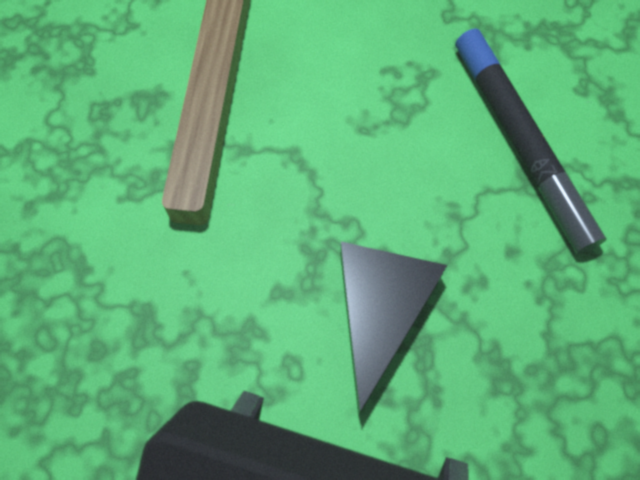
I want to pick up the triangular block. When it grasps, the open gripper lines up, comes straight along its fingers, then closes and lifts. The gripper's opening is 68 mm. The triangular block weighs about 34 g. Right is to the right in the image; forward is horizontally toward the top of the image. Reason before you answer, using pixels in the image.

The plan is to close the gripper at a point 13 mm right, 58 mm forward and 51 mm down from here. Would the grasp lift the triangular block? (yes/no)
Open fingertips: (300, 309) and (439, 351)
Their height above the table: 15 mm
Way in: clear.
The fingers overlap it by 19 mm from their tips.
Width at the pads: 26 mm
Once gripped, the pads press on it about 25° from head-on.
Weight: about 34 g
Center of mass: (381, 308)
The pads can hold that.
Answer: yes
